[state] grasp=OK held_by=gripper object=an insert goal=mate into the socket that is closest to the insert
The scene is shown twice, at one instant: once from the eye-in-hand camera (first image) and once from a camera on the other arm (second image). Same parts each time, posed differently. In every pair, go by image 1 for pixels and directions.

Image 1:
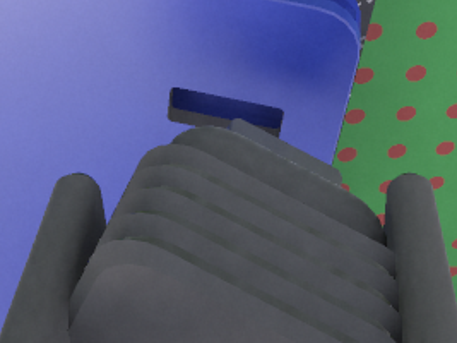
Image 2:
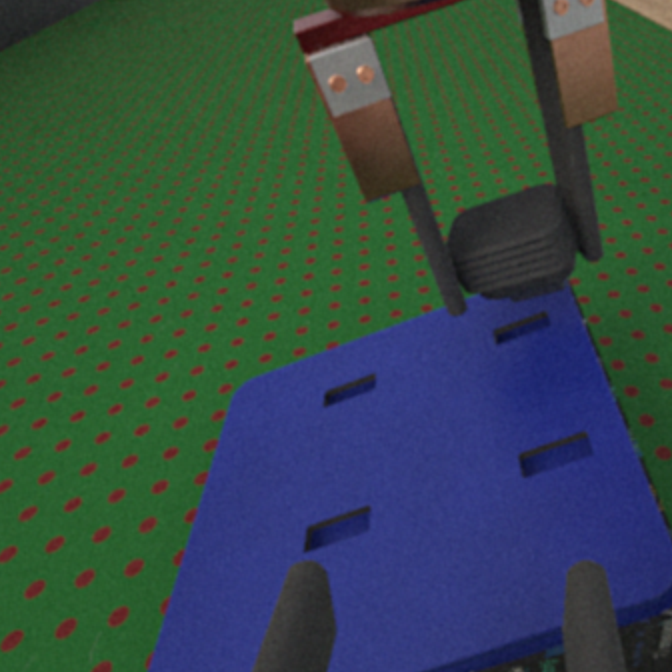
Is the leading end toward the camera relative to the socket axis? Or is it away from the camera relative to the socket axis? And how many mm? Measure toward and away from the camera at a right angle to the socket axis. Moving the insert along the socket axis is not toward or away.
Toward, 5.0 mm
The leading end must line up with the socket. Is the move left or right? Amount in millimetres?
Left, 12.4 mm
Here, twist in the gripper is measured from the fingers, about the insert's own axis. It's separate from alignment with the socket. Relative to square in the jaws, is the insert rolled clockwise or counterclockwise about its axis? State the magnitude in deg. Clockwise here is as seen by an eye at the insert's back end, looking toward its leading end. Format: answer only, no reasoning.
Clockwise, 24.8°
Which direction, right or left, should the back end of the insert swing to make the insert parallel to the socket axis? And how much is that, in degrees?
Right, 5.9°
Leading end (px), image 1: (279, 157)
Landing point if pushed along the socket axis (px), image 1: (286, 109)
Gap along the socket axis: 11.8 mm

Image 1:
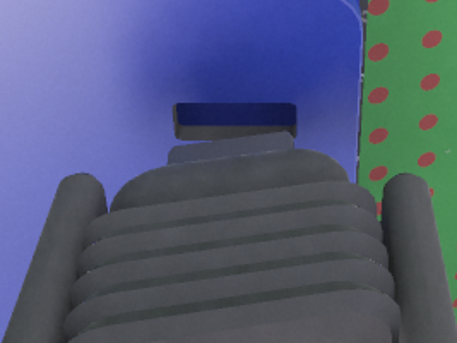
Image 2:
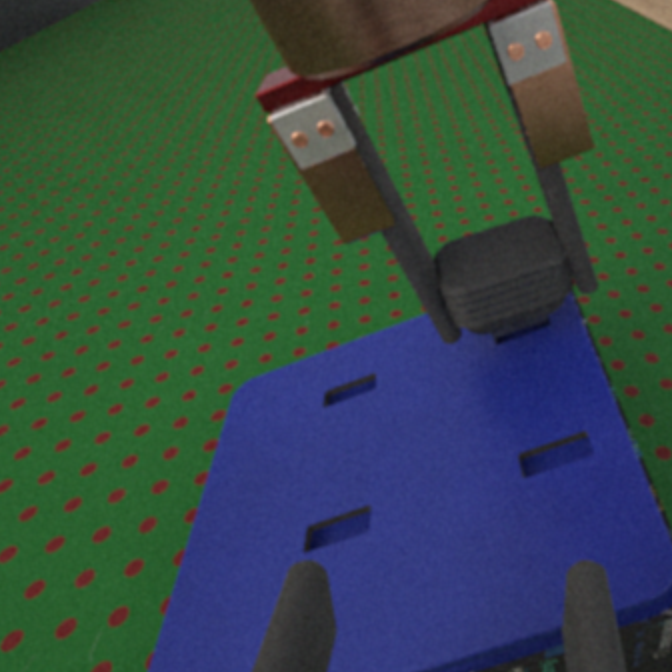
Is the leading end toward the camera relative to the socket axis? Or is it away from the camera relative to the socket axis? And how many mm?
Away, 2.3 mm
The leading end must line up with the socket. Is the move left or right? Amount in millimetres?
Left, 0.2 mm
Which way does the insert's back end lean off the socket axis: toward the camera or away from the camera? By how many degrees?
Away, 1.5°
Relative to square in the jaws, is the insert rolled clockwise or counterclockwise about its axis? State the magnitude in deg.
Counterclockwise, 3.5°
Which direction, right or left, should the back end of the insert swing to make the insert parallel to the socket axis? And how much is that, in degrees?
Left, 6.3°
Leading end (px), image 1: (232, 154)
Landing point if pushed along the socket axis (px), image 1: (235, 130)
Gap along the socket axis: 5.4 mm

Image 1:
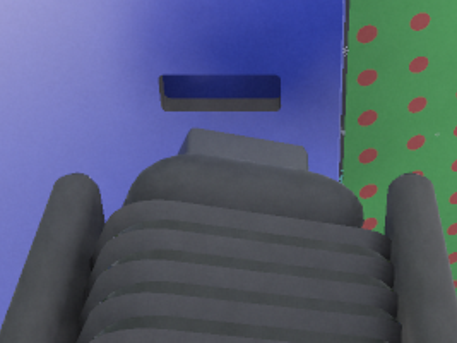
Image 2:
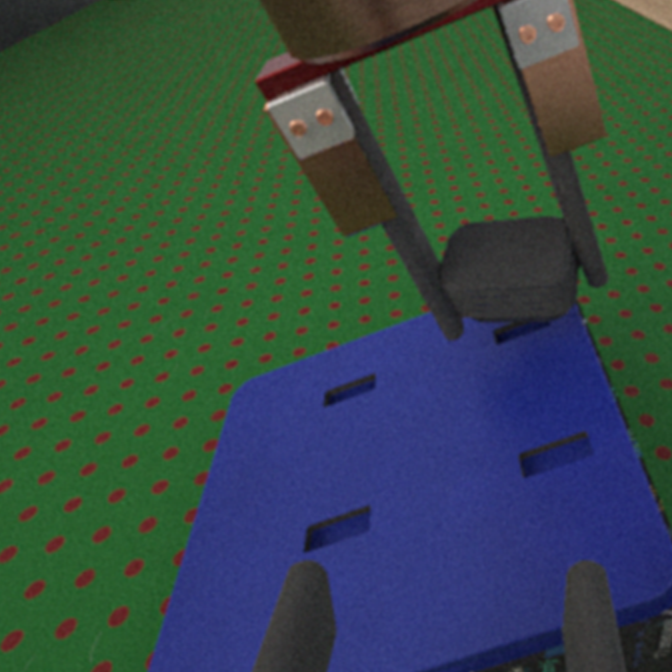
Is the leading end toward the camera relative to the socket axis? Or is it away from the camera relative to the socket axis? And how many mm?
Away, 3.5 mm
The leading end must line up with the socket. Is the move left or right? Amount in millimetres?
Left, 5.5 mm
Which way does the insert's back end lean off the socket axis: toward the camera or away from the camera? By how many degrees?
Away, 9.5°
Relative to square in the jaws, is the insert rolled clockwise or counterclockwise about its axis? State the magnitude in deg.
Clockwise, 20.7°
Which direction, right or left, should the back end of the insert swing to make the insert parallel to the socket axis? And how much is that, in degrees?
Left, 3.7°
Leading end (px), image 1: (242, 149)
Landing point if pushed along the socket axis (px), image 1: (246, 108)
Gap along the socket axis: 9.7 mm

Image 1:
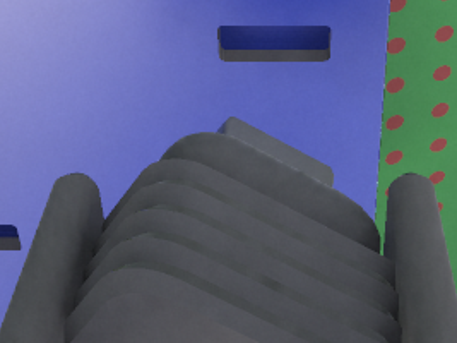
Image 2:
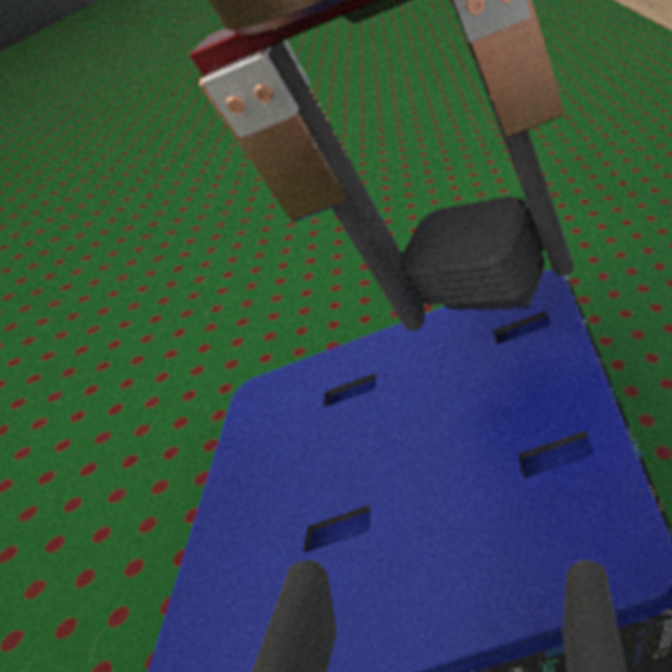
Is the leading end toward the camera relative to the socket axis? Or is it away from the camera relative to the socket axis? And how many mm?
Away, 7.2 mm
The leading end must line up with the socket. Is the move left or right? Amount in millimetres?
Left, 0.4 mm
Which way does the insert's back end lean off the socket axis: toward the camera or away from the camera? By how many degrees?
Away, 3.6°
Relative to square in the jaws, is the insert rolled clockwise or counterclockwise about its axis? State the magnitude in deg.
Clockwise, 29.9°
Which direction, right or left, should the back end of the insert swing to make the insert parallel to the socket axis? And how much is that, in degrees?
Right, 8.4°
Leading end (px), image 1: (272, 153)
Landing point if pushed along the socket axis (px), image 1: (275, 69)
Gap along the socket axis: 21.6 mm

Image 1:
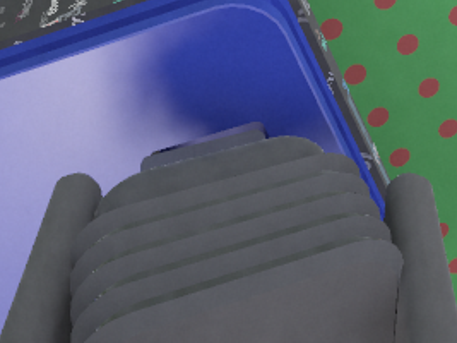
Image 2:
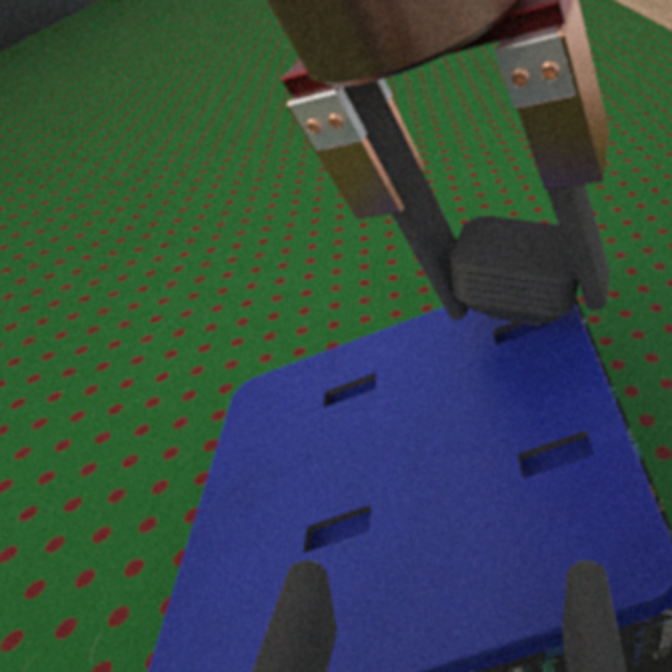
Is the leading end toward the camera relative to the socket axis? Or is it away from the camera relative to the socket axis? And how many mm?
Toward, 3.1 mm
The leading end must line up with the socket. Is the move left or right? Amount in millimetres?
Right, 1.8 mm
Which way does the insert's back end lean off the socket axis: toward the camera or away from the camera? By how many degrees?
Toward, 3.6°
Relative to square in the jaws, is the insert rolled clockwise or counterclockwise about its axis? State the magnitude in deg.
0.0°
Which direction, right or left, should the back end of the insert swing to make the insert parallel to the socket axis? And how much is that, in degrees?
Left, 19.0°
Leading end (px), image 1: (203, 159)
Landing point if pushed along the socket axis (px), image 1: (206, 141)
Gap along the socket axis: 4.3 mm
